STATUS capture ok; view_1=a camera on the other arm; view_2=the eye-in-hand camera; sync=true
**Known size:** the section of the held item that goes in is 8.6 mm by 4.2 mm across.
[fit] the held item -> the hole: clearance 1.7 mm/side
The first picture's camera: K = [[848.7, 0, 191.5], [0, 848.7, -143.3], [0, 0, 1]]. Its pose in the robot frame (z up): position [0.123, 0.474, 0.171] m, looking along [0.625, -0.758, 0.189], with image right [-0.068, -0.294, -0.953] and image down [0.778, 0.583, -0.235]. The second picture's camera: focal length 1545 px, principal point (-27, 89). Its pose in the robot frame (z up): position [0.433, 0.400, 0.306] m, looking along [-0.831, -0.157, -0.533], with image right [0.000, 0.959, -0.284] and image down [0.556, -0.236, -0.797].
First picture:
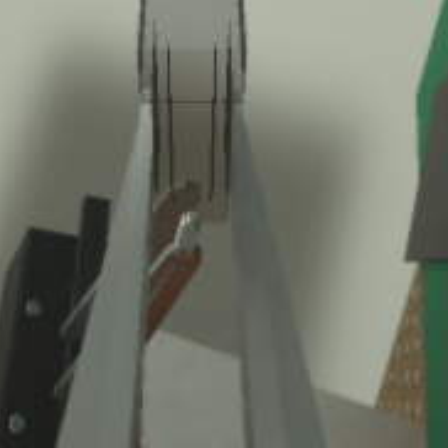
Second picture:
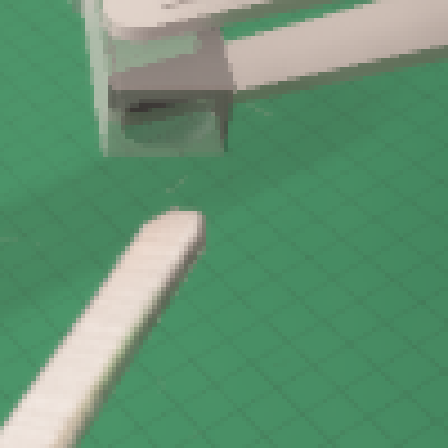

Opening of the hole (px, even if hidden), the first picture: (191, 180)
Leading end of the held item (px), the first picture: (186, 236)
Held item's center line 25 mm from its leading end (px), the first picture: (186, 232)
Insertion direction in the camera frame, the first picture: [0.00, -0.79, -0.61]
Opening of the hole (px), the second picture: (167, 122)
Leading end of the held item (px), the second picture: (186, 218)
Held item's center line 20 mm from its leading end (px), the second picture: (117, 321)
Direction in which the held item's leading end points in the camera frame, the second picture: [0.49, -0.52, 0.70]
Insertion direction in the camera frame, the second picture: [-0.02, -0.61, 0.79]
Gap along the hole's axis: 20 mm
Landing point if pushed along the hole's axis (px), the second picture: (166, 116)
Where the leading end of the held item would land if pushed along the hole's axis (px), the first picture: (186, 179)
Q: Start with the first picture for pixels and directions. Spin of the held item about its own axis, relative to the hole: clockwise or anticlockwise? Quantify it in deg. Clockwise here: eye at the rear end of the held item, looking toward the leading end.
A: 18° anticlockwise
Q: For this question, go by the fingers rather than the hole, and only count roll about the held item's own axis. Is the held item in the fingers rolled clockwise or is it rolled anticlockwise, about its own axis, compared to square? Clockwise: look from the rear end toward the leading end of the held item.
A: Anticlockwise
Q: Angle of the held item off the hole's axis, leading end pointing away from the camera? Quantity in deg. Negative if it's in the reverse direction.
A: -30
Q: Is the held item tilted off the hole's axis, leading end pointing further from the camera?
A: No
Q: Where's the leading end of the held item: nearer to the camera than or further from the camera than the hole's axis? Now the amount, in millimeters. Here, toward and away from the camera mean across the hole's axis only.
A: 0 mm
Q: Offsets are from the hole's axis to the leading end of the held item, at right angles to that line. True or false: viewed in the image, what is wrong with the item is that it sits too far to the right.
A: False
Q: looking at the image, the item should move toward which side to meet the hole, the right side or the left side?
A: the right side
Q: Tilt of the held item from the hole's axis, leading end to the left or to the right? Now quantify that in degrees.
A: 0°
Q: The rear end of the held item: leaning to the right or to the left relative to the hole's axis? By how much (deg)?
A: 0°
